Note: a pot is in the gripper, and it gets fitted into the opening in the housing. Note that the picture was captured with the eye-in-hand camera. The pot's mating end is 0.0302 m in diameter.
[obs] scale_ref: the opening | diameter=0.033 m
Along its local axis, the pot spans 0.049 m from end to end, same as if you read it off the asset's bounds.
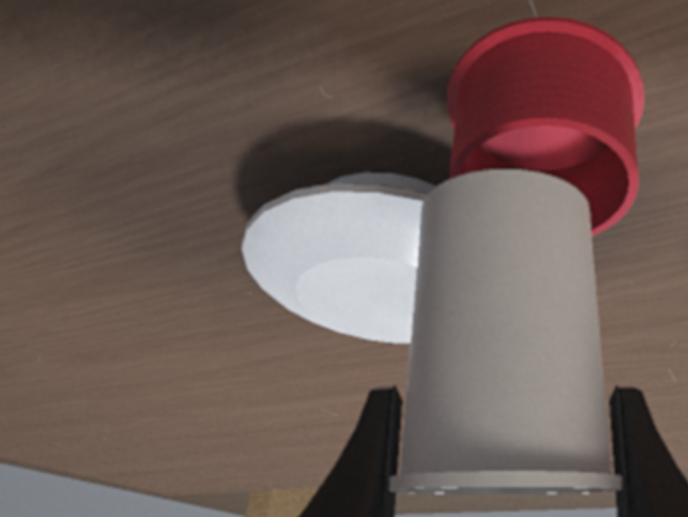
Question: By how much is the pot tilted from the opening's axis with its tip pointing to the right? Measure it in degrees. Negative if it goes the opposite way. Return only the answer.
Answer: -2
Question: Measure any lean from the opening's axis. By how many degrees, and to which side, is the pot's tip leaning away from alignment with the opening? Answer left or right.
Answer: 2 degrees, left
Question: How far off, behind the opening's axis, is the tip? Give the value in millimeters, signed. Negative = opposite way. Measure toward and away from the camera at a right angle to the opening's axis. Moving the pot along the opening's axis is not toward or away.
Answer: -4
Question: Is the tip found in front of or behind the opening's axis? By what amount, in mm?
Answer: in front, 4 mm
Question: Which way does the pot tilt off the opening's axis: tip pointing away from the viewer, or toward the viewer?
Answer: toward
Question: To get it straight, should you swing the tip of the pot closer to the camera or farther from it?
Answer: farther
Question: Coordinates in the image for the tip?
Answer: (504, 216)
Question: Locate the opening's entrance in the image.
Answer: (542, 190)
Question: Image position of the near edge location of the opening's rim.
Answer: (547, 126)
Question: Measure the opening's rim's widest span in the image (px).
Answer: 171 px
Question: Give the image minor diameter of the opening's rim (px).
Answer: 114 px
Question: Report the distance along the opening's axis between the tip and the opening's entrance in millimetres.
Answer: 9 mm
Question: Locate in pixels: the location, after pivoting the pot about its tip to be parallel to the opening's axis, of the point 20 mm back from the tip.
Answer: (500, 313)
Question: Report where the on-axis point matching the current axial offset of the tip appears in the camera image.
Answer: (542, 231)
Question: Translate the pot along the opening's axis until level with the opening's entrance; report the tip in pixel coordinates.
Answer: (506, 174)
